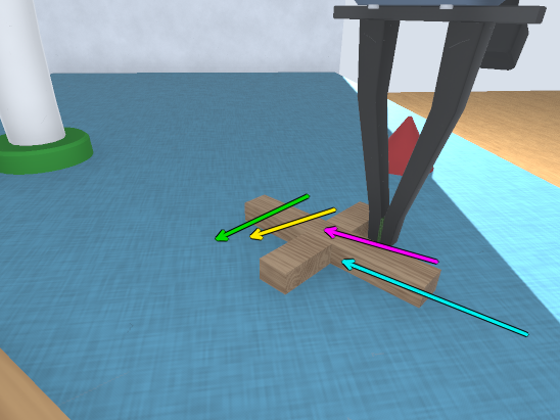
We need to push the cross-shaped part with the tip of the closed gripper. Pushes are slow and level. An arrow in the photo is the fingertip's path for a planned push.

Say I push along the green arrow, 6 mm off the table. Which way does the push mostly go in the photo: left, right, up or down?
left

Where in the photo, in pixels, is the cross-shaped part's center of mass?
[328, 241]

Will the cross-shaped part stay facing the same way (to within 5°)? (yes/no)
no
